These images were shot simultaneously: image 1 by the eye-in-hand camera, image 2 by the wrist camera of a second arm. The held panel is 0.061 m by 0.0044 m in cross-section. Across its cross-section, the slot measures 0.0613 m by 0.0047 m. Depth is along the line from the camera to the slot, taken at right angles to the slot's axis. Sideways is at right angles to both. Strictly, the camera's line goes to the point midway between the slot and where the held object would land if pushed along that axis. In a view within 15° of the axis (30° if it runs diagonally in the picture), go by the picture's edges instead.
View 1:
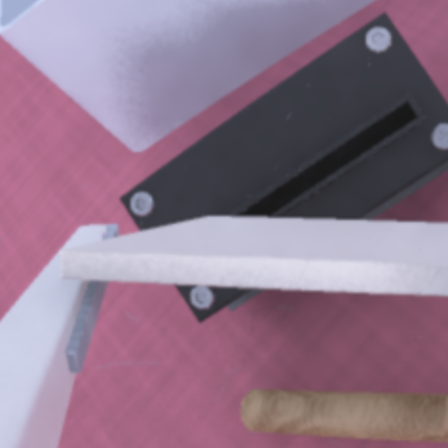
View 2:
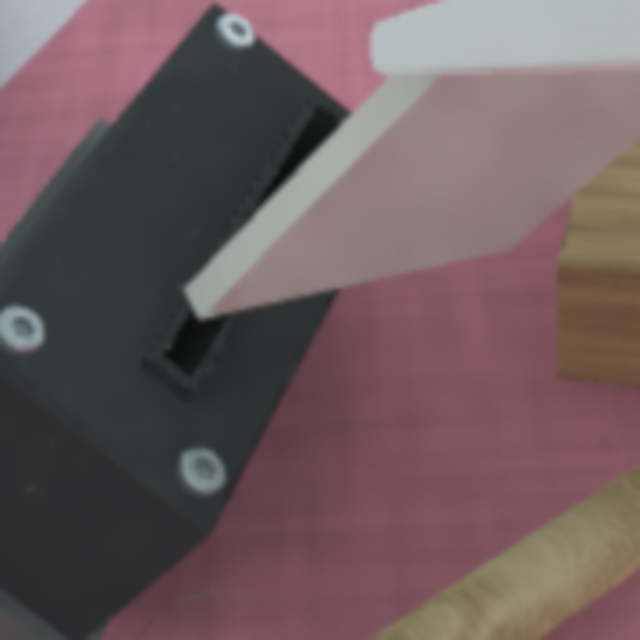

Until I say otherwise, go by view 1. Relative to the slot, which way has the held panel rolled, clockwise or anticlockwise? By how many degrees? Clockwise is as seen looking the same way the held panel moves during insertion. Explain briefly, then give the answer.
Across its leading end, its midline runs from x=331, y=237 to x=331, y=219
Matched to the slot, that would run from x=336, y=236 to x=326, y=221
So it's rolled about 35° clockwise
Final answer: clockwise, 35°
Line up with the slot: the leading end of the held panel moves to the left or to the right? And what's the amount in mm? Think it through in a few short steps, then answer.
Leading end at x=331, y=228, slot at x=309, y=178
Gap along the axis ≈ 6.8 mm
Pushed straight in, it lands at x=335, y=226
Its miss has a component of 25.7 px to the right
Scale that way ≈ 4.01 px/mm
Offset = 25.7 / 4.01 = 6.4 mm
Final answer: left, 6.4 mm
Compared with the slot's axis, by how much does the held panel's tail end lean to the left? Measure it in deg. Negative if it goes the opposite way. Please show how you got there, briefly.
Leading end at x=331, y=228
50 mm back along its center line: x=292, y=250
If it were straight, that would be at x=297, y=249
The difference has a component of 5.1 px to the left
At about 5.54 px/mm, that's 5.1 / 5.54 = 0.9 mm
Its tail end leans asin(0.9 / 50) = 1° that way, so its leading end points to the right
Final answer: +1
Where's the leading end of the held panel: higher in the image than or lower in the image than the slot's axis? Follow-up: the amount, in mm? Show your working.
Leading end at x=331, y=228, slot at x=309, y=178
Gap along the axis ≈ 6.8 mm
Pushed straight in, it lands at x=335, y=226
Its miss has a component of 48.5 px toward the bottom of the picture
Scale that way ≈ 4.04 px/mm
Offset = 48.5 / 4.04 = 12.0 mm
Final answer: lower, 12.0 mm
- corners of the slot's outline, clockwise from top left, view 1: x=205, y=237, x=407, y=101, x=418, y=117, x=215, y=252
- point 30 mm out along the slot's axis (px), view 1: x=288, y=179
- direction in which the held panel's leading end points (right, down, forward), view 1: [0.18, -0.12, 0.98]
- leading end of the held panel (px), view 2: x=358, y=268
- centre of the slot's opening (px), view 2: x=261, y=228
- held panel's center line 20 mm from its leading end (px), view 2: x=440, y=191
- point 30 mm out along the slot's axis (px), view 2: x=380, y=107
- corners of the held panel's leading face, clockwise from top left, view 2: x=184, y=289, x=494, y=225, x=508, y=250, x=198, y=319
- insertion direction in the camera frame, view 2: [-0.52, 0.55, 0.65]
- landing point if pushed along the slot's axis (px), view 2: x=332, y=293
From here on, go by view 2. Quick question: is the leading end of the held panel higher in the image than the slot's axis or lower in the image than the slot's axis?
lower
